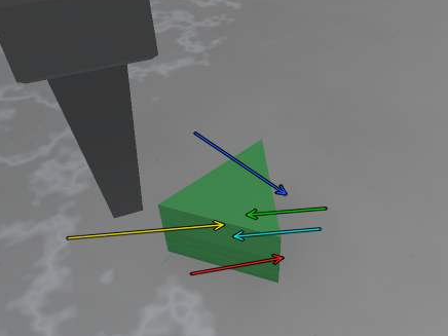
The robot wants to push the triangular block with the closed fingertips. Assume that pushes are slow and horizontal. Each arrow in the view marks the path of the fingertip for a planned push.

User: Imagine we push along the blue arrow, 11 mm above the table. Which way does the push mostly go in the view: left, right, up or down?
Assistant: right

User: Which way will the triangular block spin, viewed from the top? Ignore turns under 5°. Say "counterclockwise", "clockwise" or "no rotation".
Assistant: clockwise
